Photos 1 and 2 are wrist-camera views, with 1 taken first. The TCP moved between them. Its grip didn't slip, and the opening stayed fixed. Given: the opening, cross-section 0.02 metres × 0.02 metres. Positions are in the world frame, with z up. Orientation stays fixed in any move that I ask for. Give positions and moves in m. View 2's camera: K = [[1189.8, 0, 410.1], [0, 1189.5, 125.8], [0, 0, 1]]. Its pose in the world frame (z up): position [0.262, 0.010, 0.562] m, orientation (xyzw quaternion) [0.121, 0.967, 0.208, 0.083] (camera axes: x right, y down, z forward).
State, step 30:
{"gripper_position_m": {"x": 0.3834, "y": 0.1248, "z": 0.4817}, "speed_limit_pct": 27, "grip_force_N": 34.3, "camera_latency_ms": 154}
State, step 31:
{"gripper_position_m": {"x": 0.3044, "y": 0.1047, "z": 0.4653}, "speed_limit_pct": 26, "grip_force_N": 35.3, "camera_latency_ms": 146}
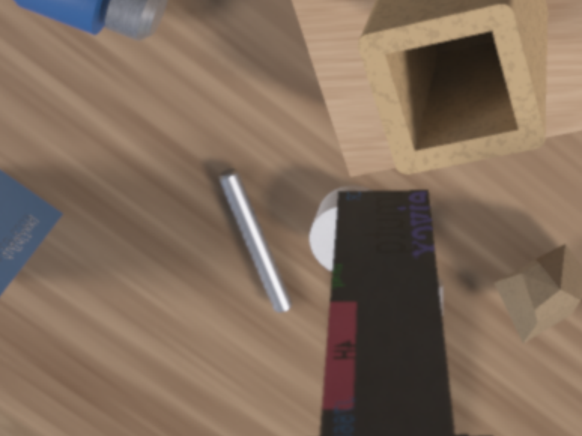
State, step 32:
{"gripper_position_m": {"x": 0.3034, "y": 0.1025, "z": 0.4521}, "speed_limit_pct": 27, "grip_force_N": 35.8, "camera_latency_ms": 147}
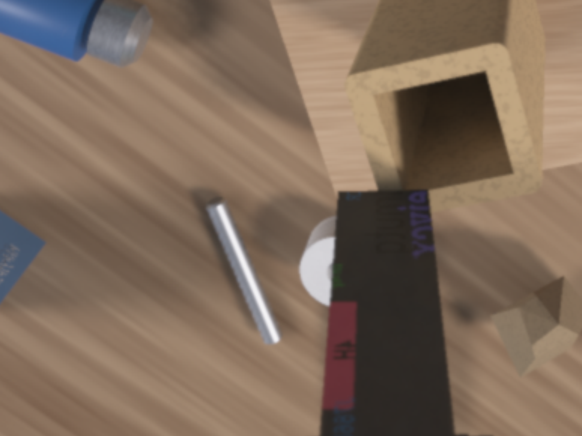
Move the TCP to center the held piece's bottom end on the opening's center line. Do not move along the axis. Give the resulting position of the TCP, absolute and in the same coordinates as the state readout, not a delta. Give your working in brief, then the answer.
Now at {"x": 0.3034, "y": 0.1025, "z": 0.4521}
Move by {"x": -0.0148, "y": -0.0148, "z": 0.0000}
x: 0.3034 - 0.0148 = 0.2886
y: 0.1025 - 0.0148 = 0.0877
z: 0.4521 + 0.0000 = 0.4521
=> {"x": 0.2886, "y": 0.0877, "z": 0.4521}
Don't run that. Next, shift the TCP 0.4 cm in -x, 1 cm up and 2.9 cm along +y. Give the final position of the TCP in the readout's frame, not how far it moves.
{"x": 0.2994, "y": 0.1315, "z": 0.4621}
